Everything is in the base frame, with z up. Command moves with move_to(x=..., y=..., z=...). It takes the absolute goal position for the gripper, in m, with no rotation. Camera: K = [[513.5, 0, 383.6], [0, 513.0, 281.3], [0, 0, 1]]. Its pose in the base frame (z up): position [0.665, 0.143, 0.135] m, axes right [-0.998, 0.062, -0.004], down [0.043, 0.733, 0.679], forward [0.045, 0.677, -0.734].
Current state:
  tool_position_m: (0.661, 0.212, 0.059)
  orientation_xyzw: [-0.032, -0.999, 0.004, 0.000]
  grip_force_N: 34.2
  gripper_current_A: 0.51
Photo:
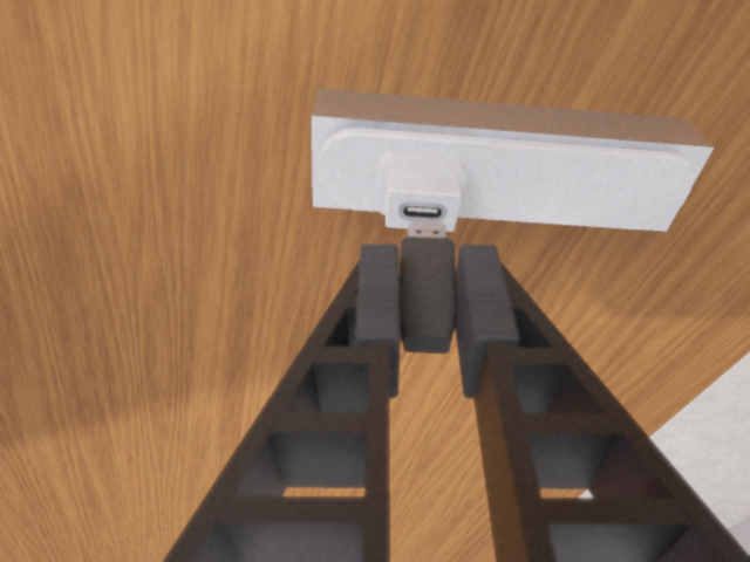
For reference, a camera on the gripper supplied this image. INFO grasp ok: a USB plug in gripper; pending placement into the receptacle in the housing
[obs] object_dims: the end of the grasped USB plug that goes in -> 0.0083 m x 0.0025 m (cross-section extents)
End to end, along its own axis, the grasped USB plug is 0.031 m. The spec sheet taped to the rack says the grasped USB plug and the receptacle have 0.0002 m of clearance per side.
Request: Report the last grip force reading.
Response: 34.2 N
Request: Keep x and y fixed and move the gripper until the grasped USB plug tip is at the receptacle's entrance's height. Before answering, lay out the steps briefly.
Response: Now at (0.661, 0.212, 0.059)
Move by (0.000, 0.000, -0.003)
x: 0.661 + 0.000 = 0.661
y: 0.212 + 0.000 = 0.212
z: 0.059 - 0.003 = 0.056
So: move_to(x=0.661, y=0.212, z=0.056)
